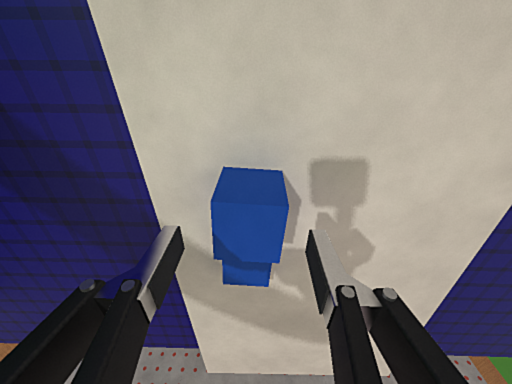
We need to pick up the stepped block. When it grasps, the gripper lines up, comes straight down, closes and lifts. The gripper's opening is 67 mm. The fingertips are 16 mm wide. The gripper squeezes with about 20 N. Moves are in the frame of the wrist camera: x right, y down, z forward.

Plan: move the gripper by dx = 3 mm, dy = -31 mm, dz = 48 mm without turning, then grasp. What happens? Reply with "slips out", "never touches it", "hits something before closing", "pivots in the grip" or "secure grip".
secure grip

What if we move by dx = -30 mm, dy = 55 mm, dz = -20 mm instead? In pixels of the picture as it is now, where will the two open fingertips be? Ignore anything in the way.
(99, 369) and (249, 374)

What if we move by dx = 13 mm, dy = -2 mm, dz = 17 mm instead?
(212, 228) and (321, 231)

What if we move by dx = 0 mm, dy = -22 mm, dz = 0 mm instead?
(182, 196) and (306, 199)
